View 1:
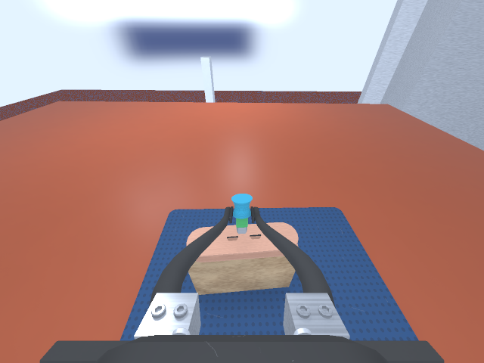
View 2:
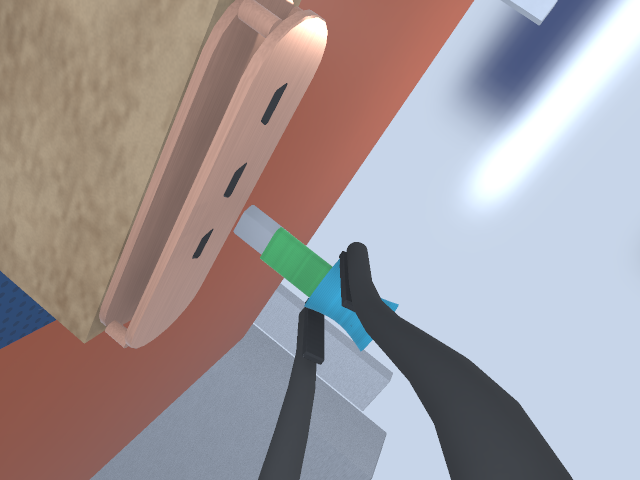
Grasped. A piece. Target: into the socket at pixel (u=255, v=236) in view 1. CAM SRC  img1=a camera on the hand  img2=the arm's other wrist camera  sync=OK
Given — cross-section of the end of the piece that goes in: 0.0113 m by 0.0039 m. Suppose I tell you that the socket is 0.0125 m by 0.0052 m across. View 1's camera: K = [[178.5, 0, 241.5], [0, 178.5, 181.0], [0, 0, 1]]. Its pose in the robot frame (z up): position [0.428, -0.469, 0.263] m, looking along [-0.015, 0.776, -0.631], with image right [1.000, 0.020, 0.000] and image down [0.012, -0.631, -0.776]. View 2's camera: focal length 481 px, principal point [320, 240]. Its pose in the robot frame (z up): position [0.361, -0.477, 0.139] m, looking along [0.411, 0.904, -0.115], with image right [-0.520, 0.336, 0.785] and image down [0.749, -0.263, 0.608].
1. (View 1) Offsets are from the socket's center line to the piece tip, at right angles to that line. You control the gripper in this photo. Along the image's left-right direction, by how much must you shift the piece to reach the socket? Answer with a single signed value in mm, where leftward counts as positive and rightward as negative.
-14.8 mm
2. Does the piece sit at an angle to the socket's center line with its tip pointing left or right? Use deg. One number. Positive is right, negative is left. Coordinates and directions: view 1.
0
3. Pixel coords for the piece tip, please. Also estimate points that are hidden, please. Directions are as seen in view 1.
[241, 232]
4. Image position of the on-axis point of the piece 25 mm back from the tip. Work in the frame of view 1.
[241, 216]
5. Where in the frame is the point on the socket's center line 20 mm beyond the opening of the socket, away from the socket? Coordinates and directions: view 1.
[256, 225]
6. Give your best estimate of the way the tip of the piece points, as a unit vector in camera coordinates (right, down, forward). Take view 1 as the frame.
[0.00, 0.78, 0.63]
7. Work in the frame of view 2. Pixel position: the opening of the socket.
[201, 245]
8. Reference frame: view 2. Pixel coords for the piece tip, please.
[241, 220]
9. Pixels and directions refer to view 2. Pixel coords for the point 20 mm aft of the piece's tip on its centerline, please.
[295, 262]
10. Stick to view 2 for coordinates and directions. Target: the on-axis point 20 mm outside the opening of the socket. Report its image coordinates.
[252, 286]
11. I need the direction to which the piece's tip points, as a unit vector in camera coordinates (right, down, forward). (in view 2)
[-0.79, -0.61, 0.11]
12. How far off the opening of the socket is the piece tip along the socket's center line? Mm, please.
6.3 mm
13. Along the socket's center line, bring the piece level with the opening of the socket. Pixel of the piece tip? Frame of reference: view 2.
[225, 207]
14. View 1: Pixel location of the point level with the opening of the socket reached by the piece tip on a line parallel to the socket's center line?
[241, 235]
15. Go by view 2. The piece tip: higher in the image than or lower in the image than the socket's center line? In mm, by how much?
Higher, 13.2 mm
